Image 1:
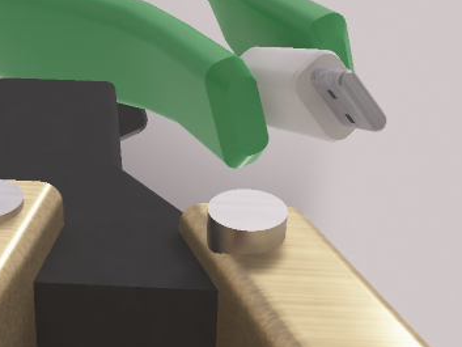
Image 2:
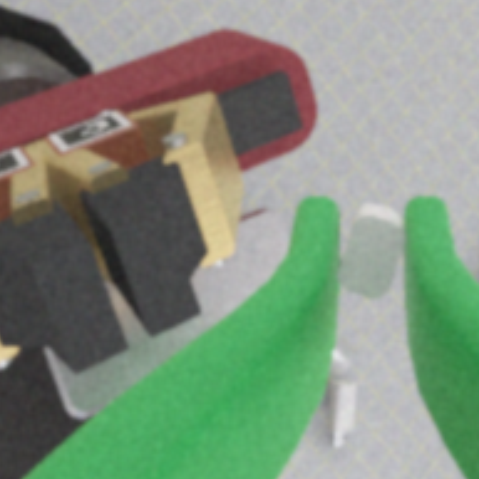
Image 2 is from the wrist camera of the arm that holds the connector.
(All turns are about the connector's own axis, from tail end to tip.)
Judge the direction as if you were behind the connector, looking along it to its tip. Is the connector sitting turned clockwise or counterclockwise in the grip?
Clockwise
